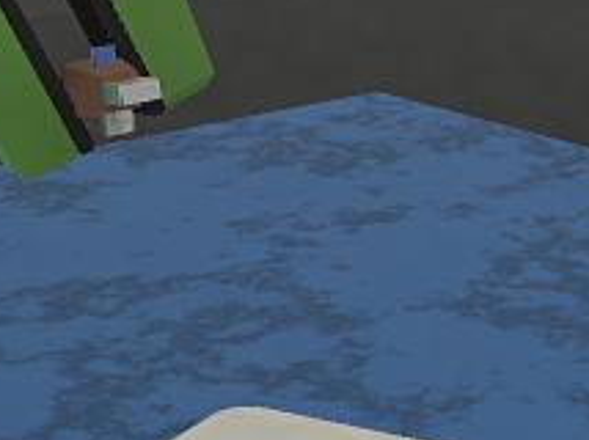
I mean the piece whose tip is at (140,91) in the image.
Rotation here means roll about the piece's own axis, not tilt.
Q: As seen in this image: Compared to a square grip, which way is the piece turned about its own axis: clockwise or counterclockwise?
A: Clockwise
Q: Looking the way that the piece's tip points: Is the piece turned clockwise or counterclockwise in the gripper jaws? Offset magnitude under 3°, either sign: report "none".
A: Counterclockwise
